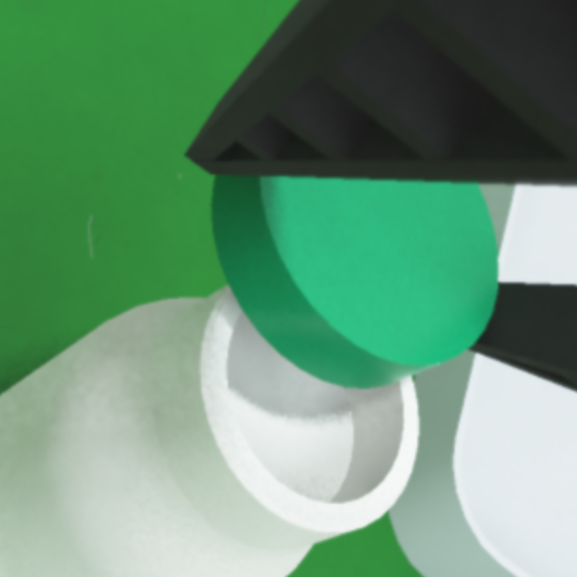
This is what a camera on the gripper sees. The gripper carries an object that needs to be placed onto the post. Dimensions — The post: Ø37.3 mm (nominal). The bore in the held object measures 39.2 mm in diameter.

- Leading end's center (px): (337, 243)
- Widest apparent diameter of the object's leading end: 297 px
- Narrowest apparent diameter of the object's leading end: 210 px
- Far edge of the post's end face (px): (395, 339)
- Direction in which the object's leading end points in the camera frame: [-0.65, 0.41, 0.64]
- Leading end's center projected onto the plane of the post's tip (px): (314, 257)
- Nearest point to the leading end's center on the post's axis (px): (345, 375)
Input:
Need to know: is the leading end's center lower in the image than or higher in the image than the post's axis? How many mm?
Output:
Higher, 16.4 mm
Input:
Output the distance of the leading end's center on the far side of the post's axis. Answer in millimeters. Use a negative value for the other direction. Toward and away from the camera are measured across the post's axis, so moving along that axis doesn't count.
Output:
10.9
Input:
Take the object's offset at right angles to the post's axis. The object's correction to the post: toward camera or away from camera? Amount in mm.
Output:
Toward camera, 10.9 mm.
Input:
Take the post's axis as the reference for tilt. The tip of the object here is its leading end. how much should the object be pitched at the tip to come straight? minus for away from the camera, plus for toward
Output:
+2.2°
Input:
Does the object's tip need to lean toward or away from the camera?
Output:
It needs to lean toward the camera.
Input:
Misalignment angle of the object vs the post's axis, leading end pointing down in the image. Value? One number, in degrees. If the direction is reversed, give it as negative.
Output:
-1.3
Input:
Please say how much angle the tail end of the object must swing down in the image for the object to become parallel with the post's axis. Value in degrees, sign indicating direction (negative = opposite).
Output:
-1.3
